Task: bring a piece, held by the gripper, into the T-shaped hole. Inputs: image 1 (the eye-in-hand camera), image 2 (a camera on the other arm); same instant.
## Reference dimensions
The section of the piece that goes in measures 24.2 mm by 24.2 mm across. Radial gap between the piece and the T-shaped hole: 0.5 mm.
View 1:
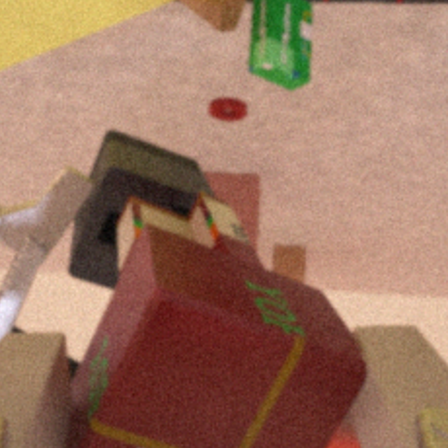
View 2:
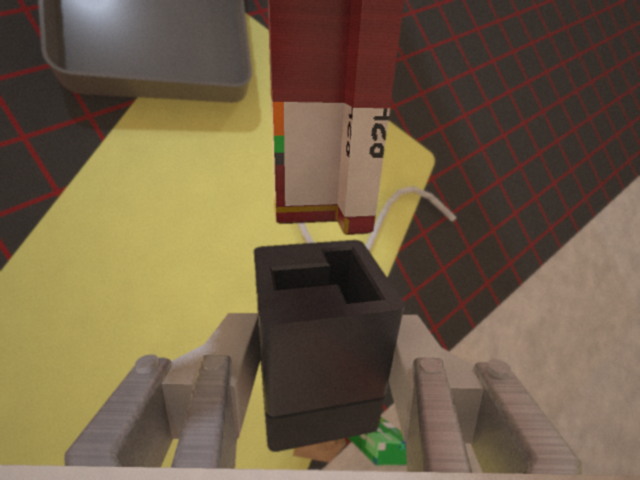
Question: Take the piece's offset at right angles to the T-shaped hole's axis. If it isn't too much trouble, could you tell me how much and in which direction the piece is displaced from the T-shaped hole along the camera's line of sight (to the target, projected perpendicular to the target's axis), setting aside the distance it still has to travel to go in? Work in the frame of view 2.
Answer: 10.1 mm away from the camera
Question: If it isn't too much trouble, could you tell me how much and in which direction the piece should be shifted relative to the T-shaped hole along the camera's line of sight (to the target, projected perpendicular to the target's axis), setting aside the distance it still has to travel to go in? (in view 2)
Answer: 10.1 mm toward the camera
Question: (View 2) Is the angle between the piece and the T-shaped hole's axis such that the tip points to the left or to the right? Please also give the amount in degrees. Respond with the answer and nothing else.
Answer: 0°
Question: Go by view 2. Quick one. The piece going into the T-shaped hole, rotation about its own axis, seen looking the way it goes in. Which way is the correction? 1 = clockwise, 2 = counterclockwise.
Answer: 2
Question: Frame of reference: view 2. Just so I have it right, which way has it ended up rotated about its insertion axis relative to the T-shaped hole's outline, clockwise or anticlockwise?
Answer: Clockwise
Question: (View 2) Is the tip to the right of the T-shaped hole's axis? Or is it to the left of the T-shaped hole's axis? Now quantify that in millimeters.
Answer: 1.5 mm left
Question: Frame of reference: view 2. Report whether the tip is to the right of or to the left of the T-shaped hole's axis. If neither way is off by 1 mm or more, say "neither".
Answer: left
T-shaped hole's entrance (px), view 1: (145, 240)
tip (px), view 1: (166, 224)
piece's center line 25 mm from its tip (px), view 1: (175, 263)
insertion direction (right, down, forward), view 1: [-0.14, -0.28, 0.95]
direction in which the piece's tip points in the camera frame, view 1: [-0.13, -0.28, 0.95]
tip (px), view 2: (318, 218)
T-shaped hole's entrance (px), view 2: (321, 273)
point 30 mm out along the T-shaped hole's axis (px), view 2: (327, 165)
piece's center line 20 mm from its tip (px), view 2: (321, 146)
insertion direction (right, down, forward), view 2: [-0.04, 0.88, 0.48]
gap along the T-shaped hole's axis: 11.9 mm
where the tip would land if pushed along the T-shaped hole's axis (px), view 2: (316, 254)
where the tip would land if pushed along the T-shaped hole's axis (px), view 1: (162, 209)
